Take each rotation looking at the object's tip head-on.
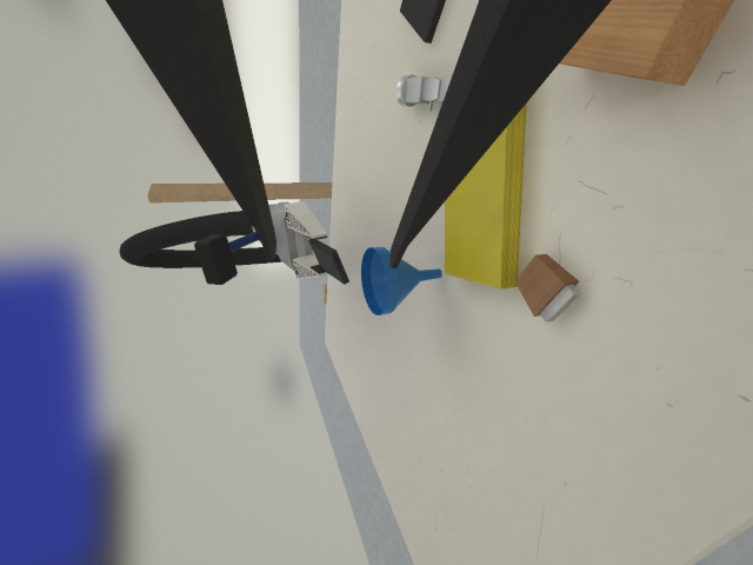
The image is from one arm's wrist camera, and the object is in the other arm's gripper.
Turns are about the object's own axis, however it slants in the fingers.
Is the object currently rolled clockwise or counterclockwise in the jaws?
counterclockwise
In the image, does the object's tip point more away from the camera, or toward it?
toward
